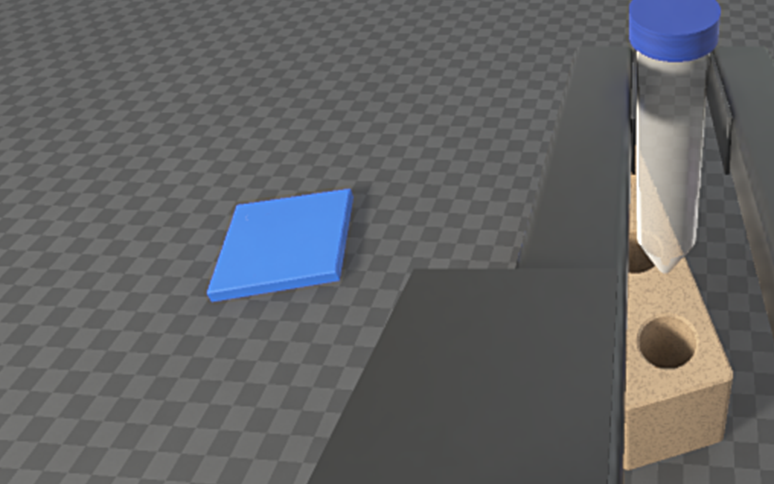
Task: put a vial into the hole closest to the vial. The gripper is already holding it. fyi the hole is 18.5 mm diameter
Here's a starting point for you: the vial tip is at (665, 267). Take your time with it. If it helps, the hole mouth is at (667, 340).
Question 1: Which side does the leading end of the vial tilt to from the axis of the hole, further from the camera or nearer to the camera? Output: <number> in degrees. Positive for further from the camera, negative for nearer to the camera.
0

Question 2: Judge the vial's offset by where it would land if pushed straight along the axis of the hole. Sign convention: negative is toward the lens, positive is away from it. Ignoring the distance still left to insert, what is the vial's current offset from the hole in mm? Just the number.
-1.5

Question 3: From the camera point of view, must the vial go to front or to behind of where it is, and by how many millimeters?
To behind, 1.5 mm
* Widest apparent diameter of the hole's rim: 58 px
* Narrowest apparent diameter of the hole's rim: 52 px
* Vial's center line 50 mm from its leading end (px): (670, 138)
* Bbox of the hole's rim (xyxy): [639, 315, 696, 367]
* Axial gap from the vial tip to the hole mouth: 39.4 mm
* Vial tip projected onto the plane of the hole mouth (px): (662, 344)
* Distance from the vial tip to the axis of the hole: 2.1 mm
